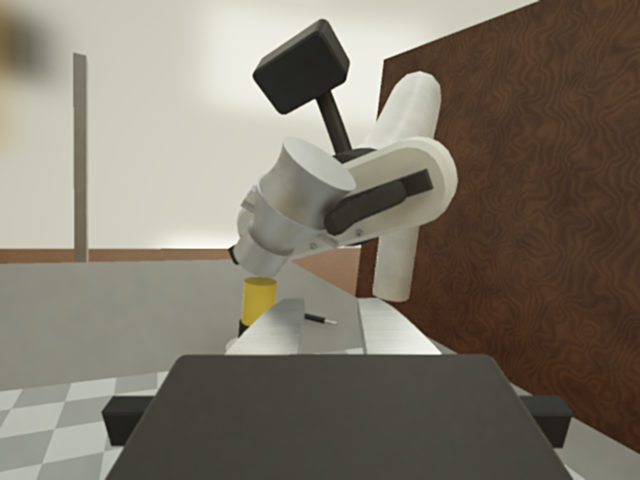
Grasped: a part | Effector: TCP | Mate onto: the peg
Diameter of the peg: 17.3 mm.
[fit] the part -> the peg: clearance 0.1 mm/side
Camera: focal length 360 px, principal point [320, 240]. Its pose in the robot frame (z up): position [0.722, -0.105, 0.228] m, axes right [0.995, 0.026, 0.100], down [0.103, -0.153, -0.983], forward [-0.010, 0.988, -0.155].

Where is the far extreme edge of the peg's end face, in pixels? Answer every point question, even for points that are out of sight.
[260, 276]
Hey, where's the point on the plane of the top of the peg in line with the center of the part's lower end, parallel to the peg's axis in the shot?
[255, 279]
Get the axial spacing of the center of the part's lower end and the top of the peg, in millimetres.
11.3 mm
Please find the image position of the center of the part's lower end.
[257, 258]
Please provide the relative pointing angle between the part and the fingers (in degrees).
86.3°
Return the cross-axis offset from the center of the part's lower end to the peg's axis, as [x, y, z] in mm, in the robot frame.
[3.3, -2.7, 0.0]
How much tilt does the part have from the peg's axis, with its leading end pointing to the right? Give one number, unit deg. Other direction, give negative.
-23.6
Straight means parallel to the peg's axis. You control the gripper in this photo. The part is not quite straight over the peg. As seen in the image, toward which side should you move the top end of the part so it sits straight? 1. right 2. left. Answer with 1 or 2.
2
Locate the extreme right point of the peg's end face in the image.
[276, 282]
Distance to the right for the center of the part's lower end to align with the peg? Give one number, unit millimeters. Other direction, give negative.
2.8
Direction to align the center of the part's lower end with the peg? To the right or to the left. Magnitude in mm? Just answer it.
right, 2.8 mm
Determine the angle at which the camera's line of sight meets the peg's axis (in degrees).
73.8°
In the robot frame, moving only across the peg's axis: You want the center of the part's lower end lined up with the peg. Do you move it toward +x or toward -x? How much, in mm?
+x, 3.3 mm
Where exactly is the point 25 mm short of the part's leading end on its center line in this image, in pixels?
[279, 224]
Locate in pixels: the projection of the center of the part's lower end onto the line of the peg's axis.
[262, 260]
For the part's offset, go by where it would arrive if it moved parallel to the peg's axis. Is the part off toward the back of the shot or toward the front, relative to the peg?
Toward the back
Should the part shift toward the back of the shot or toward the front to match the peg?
Toward the front
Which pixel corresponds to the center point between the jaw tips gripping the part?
[278, 242]
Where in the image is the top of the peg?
[260, 281]
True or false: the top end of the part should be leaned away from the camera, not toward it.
True
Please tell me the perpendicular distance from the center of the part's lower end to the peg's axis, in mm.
4.3 mm
